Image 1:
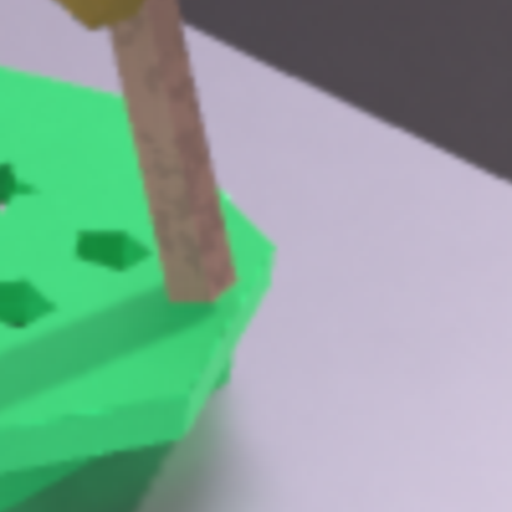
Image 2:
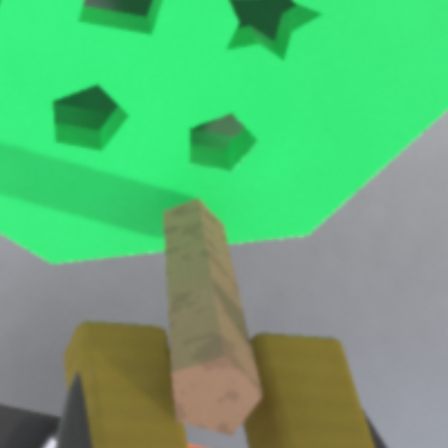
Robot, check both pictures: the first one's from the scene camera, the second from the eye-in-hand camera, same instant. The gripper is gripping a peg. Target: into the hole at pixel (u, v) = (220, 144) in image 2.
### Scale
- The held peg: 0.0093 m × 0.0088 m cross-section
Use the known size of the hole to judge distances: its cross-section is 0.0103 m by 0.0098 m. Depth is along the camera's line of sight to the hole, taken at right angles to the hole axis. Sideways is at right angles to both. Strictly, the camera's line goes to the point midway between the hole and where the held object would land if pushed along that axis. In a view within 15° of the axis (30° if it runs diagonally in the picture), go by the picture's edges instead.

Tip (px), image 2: (190, 226)
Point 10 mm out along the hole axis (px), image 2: (231, 178)
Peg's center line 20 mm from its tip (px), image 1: (170, 152)
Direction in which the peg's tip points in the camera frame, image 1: [0.25, 0.89, 0.39]
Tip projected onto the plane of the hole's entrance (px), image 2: (189, 221)
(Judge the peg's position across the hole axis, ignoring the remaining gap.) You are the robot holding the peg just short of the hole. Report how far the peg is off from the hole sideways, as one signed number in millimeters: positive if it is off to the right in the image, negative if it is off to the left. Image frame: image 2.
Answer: -7.3 mm
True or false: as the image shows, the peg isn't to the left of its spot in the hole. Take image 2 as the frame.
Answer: False
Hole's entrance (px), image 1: (110, 248)
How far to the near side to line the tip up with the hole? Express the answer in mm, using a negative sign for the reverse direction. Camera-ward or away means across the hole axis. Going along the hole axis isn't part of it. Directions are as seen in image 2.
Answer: 12.8
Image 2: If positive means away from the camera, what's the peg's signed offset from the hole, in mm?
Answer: +12.8 mm
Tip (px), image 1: (199, 286)
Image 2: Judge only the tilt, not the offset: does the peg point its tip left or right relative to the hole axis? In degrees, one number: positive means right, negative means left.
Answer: 1
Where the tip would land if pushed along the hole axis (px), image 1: (198, 295)
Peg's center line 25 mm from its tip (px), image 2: (198, 283)
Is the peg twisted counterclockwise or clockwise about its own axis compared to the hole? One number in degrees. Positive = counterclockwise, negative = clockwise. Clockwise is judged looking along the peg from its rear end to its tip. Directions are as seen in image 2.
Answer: 3
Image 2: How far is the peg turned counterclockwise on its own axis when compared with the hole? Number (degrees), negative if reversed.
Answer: 3
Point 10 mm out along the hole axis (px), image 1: (118, 183)
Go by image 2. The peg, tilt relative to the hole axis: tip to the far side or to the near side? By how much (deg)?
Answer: 17° to the far side
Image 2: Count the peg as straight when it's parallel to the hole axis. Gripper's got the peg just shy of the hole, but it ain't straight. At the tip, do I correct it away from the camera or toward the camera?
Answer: Toward
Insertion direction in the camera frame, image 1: [-0.04, 0.89, 0.46]
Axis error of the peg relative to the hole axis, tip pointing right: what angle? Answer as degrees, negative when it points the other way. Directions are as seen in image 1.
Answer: 17
